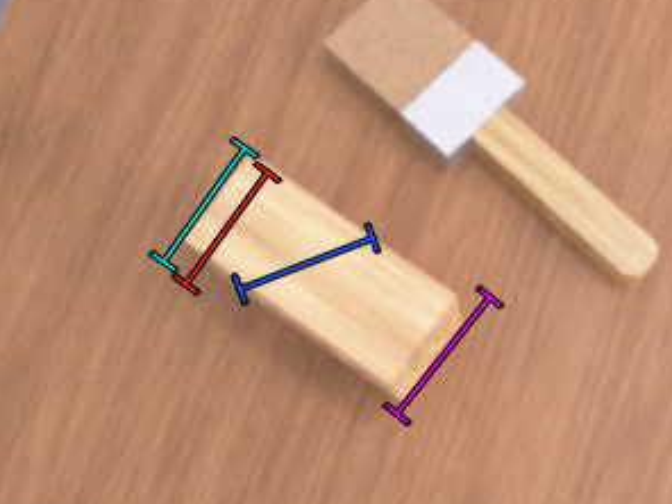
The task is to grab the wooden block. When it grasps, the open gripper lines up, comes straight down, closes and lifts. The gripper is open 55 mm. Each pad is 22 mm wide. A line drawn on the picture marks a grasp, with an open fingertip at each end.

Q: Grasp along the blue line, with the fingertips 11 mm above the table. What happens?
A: A finger hits the wooden block on the way in.
